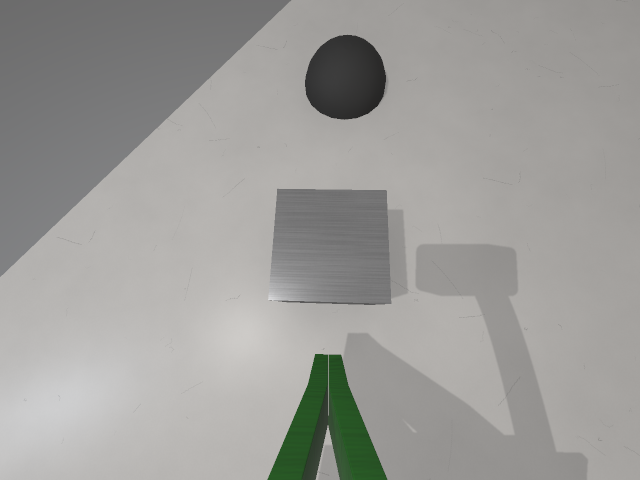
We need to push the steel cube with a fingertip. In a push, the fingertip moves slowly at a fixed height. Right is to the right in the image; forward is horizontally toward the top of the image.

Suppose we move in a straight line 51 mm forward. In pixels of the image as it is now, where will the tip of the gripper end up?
(327, 266)

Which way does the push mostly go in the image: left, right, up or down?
up

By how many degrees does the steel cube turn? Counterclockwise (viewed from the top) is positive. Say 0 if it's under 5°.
0
